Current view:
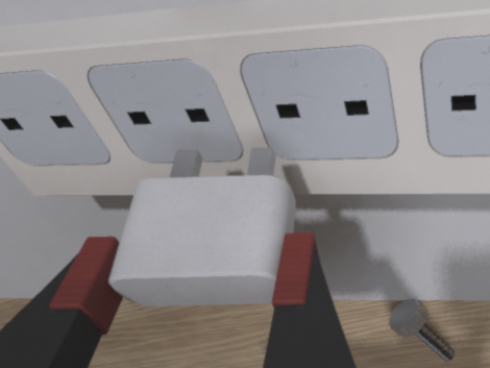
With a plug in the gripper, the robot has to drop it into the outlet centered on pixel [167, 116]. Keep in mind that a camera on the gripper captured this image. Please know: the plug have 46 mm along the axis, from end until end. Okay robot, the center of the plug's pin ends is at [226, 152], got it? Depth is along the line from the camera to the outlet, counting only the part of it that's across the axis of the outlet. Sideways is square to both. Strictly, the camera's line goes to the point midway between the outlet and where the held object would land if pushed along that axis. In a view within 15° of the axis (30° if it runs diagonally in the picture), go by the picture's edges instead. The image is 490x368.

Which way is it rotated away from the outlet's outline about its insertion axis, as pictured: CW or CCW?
CW

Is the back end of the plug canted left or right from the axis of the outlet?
Right

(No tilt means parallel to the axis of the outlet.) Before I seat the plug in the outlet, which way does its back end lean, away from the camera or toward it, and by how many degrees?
Away from the camera, by 2 degrees.

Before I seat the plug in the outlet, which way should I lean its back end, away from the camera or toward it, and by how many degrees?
Toward the camera, by 2 degrees.

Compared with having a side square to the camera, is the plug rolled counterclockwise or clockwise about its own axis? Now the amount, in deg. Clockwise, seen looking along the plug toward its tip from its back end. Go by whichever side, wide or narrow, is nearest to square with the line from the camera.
25° counterclockwise

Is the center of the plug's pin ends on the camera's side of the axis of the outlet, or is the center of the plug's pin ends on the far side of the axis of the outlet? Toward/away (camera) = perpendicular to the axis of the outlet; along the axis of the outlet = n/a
Camera's side

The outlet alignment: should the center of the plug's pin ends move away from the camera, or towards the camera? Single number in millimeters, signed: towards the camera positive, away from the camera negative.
-20
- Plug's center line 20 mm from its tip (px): [216, 206]
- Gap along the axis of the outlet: 16 mm
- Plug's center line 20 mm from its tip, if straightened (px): [197, 194]
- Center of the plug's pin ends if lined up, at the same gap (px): [142, 144]
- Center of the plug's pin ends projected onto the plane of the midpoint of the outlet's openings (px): [247, 123]
